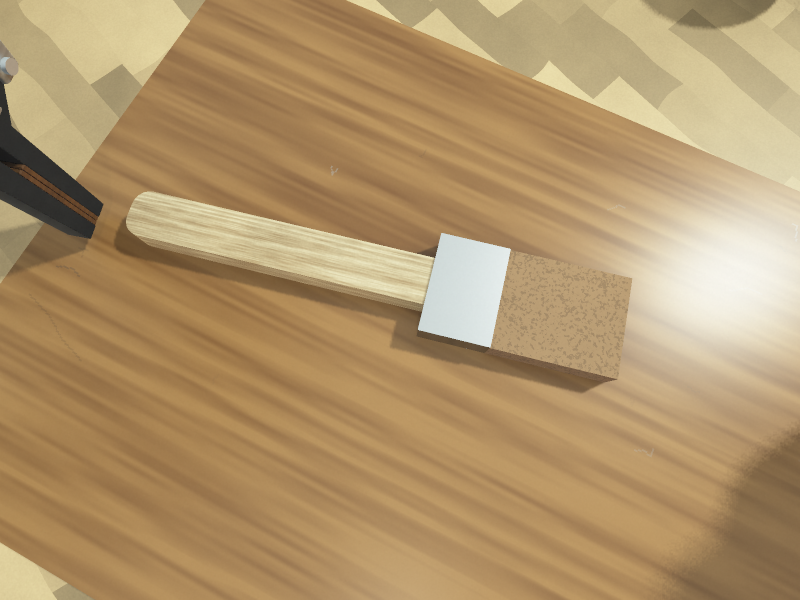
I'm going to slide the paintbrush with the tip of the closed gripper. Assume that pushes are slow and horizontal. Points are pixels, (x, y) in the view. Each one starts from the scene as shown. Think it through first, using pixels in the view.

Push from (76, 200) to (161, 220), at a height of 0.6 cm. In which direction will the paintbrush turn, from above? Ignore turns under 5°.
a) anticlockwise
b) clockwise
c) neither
Center of mass: (411, 281)
The line of the push goes through the center of mass.
That leaves almost no lever to turn it.
Answer: c

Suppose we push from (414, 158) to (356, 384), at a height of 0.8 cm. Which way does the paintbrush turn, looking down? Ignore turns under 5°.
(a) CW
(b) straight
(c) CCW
Center of mass: (411, 281)
Looking along the push, its line passes 1.0 cm right of the center of mass.
Pushing on the right turns it counterclockwise.
Answer: c

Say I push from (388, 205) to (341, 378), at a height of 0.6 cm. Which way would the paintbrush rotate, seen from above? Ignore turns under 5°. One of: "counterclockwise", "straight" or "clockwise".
Center of mass: (411, 281)
Looking along the push, its line passes 1.6 cm right of the center of mass.
Pushing on the right turns it counterclockwise.
Answer: counterclockwise

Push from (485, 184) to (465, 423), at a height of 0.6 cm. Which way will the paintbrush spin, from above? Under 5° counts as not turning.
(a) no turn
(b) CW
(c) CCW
Center of mass: (411, 281)
Looking along the push, its line passes 2.5 cm left of the center of mass.
Pushing on the left turns it clockwise.
Answer: b

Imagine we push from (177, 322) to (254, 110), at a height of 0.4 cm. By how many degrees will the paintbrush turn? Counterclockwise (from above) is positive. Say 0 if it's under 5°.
Center of mass: (411, 281)
Looking along the push, its line passes 8.0 cm left of the center of mass.
Pushing on the left turns it clockwise.
Answer: -33

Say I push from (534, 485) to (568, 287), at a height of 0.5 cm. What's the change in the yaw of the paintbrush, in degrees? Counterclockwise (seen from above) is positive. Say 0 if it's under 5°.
Center of mass: (411, 281)
Looking along the push, its line passes 5.8 cm right of the center of mass.
Pushing on the right turns it counterclockwise.
Answer: 20

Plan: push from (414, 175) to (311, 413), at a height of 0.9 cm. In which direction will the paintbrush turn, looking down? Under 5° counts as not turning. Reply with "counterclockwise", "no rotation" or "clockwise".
Center of mass: (411, 281)
Looking along the push, its line passes 1.4 cm right of the center of mass.
Pushing on the right turns it counterclockwise.
Answer: counterclockwise

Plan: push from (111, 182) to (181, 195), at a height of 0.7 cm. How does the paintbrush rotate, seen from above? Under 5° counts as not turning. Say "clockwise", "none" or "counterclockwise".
Center of mass: (411, 281)
Looking along the push, its line passes 1.7 cm left of the center of mass.
The fingertip meets that side 51° from head-on, so it slides along it, and the force ends up near the center of mass.
Answer: none
